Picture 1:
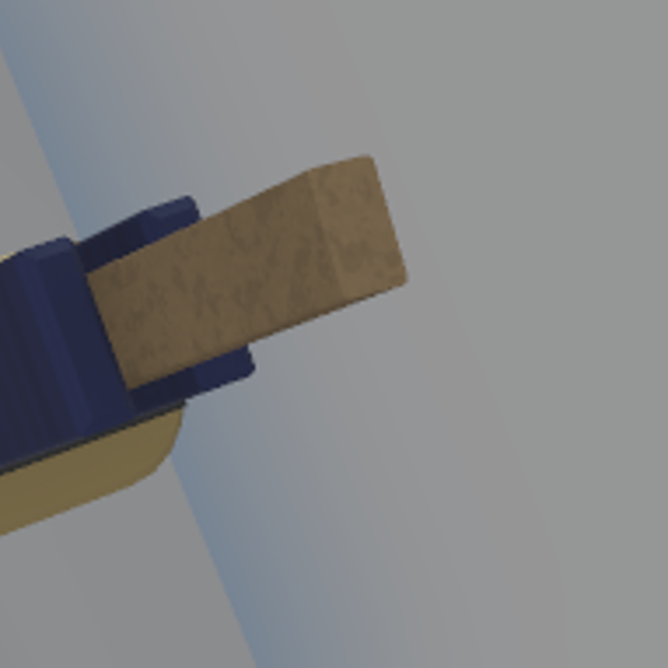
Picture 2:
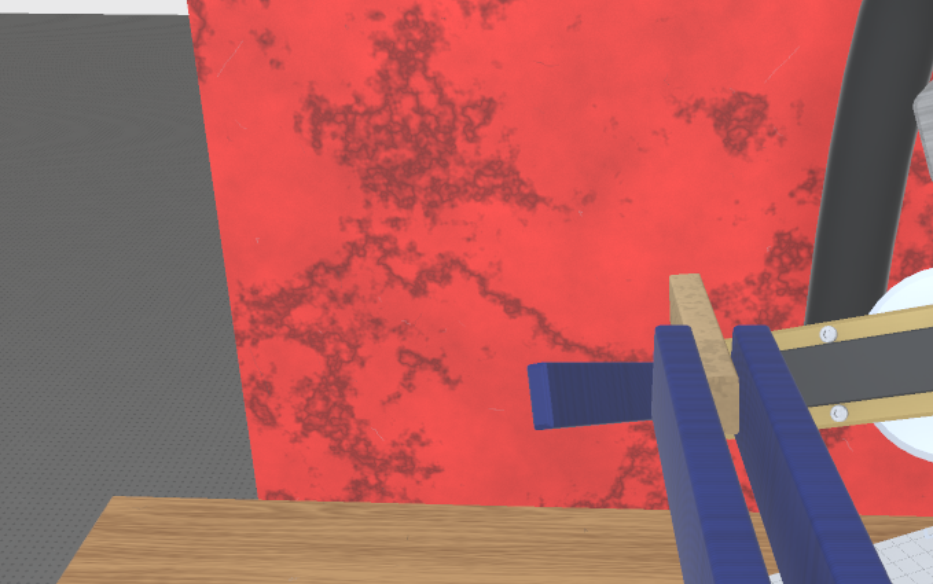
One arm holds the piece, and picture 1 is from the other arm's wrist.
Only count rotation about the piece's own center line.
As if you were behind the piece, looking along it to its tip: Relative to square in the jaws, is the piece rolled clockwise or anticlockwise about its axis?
Anticlockwise
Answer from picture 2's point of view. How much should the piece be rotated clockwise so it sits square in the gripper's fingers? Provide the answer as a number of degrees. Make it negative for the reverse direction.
4
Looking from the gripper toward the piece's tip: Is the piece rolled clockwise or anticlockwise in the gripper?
Anticlockwise
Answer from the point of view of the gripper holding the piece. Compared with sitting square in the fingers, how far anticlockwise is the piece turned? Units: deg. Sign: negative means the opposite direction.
4
